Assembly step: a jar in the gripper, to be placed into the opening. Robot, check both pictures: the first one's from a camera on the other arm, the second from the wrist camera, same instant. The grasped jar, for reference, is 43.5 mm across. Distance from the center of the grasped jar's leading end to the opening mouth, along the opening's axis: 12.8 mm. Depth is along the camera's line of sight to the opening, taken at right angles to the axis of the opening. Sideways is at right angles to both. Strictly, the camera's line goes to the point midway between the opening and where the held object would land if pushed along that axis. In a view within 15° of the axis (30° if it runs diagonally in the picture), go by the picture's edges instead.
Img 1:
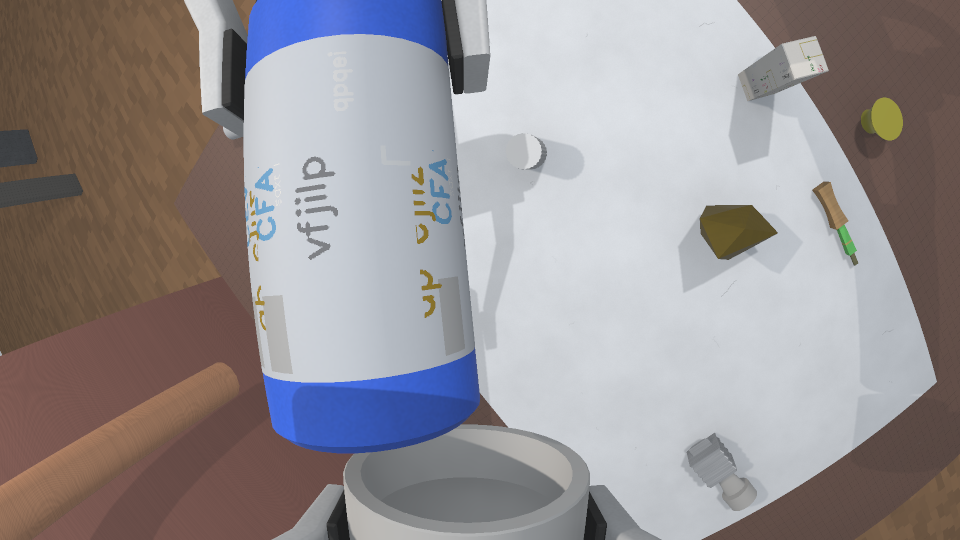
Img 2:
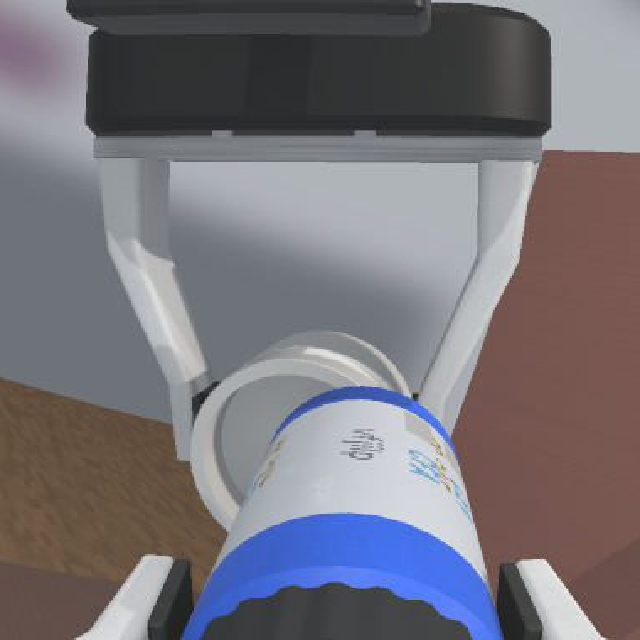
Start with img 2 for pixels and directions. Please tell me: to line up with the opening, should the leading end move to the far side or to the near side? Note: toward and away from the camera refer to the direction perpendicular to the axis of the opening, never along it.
far side
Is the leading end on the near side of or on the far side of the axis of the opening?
near side
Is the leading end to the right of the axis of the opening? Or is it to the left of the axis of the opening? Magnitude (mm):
15 mm right
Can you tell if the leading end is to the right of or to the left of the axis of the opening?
right
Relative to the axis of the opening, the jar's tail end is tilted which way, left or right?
right
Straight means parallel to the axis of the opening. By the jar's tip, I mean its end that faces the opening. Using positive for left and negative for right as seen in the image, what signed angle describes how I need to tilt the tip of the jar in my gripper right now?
-6°
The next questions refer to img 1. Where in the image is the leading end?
(376, 416)
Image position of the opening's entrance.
(466, 466)
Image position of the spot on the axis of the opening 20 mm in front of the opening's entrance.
(467, 381)
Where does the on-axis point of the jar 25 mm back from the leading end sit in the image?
(361, 297)
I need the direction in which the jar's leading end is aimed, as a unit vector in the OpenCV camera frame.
[0.10, 1.00, 0.02]
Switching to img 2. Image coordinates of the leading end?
(361, 475)
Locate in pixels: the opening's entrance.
(292, 464)
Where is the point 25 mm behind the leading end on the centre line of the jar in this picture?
(357, 520)
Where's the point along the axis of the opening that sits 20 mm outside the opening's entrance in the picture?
(272, 493)
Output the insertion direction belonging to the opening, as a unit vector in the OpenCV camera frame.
[0.15, 0.02, 0.99]
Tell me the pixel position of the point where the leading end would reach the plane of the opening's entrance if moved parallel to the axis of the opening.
(368, 457)
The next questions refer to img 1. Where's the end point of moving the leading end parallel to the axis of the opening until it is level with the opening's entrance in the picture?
(379, 470)
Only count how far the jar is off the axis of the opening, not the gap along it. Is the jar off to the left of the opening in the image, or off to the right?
It's off to the left.
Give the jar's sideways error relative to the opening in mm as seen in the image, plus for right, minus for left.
-19 mm
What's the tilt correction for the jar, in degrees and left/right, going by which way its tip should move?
6° left
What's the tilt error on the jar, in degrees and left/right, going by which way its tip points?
6° right
